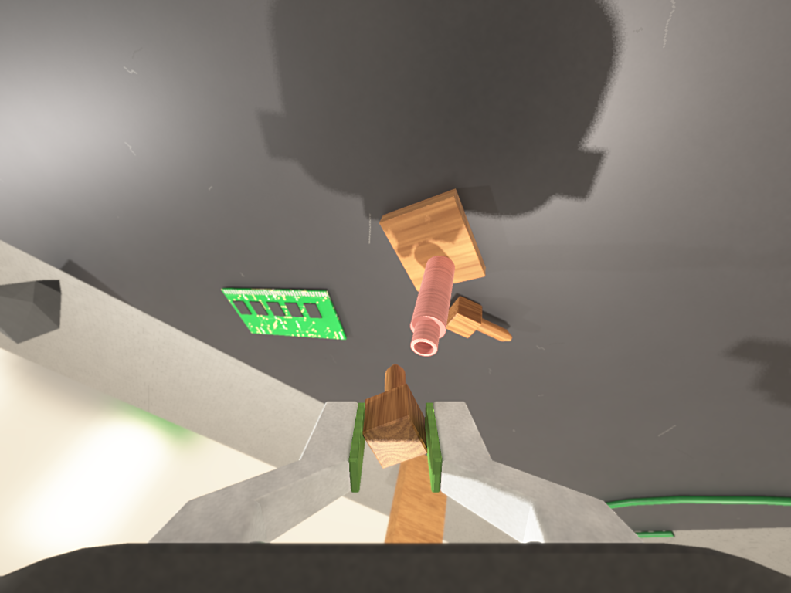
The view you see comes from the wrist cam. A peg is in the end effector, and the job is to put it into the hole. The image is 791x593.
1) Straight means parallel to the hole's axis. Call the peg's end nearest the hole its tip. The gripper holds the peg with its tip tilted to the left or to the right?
The tip is tilted to the left.
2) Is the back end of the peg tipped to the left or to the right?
right
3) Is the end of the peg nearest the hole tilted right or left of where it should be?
left
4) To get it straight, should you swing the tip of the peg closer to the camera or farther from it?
closer
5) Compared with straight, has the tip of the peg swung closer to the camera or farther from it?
farther
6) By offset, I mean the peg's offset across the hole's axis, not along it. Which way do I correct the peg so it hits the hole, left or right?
right
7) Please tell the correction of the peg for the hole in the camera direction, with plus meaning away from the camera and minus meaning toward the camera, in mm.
-6 mm
